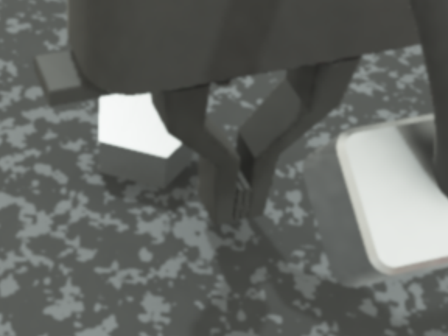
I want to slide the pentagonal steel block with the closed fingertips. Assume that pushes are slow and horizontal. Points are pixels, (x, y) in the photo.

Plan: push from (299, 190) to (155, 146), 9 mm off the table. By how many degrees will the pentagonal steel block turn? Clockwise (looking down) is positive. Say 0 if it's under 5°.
28
